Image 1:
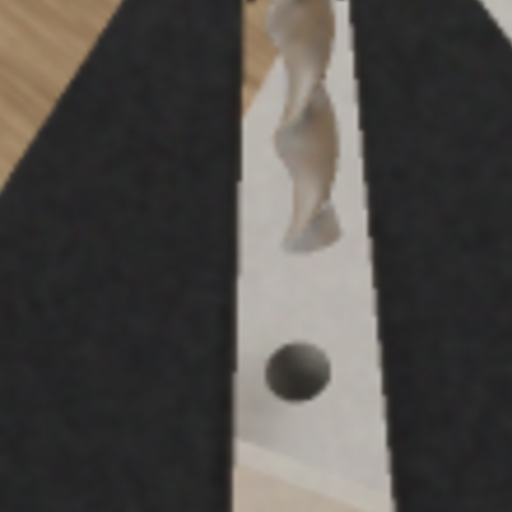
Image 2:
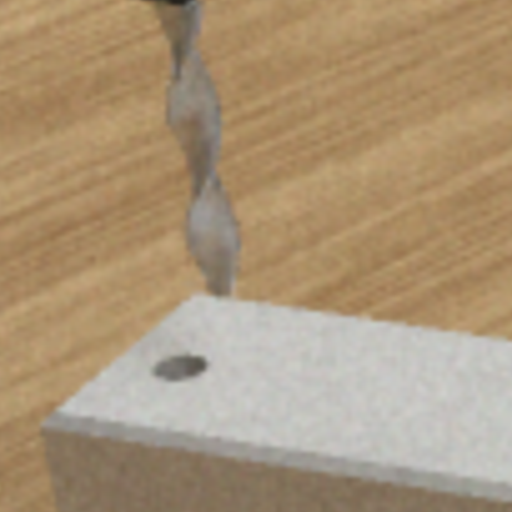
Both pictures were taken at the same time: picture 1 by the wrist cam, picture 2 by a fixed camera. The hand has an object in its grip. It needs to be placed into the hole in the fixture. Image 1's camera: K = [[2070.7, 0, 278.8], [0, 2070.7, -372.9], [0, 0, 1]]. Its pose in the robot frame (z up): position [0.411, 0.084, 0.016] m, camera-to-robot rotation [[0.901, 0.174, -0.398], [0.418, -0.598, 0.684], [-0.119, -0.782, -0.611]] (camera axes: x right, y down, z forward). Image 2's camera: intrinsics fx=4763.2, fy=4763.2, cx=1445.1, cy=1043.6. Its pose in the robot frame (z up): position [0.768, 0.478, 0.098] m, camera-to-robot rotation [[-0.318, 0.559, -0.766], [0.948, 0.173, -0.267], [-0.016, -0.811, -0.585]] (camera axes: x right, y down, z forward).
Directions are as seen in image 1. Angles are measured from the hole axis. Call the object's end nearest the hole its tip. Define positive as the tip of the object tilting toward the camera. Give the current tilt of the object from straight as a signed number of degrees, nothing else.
2
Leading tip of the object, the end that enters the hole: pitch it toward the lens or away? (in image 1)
Away
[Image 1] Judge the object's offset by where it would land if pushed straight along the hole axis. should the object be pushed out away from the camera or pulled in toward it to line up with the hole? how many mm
pulled in toward the camera, 6.1 mm
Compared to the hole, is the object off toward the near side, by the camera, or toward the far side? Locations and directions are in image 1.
Toward the far side, 6.1 mm.
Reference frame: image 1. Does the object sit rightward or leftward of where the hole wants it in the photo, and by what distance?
Rightward, 3.5 mm
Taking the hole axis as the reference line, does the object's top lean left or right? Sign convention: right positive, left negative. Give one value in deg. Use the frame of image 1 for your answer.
5
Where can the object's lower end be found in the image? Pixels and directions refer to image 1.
[310, 240]
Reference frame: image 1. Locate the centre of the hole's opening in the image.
[297, 371]
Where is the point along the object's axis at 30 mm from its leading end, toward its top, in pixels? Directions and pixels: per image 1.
[298, 17]
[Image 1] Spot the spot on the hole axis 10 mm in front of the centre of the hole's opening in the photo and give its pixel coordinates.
[285, 310]
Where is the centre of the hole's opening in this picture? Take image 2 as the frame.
[180, 367]
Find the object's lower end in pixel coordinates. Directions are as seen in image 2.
[219, 286]
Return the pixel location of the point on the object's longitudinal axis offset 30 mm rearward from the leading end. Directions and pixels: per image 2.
[183, 50]
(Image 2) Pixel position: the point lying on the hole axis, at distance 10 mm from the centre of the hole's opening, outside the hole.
[165, 290]
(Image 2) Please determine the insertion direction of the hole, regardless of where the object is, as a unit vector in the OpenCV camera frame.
[0.02, 0.81, 0.58]
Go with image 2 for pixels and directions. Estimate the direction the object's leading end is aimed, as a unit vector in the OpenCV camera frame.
[-0.03, 0.77, 0.64]
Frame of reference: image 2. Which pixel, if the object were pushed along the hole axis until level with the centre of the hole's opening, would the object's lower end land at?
[235, 374]
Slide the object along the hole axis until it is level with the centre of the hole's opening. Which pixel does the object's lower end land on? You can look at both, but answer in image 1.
[323, 309]
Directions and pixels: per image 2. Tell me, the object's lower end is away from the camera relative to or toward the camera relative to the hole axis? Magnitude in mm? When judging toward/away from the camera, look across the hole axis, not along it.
toward, 3.7 mm
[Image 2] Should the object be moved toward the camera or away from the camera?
away from the camera
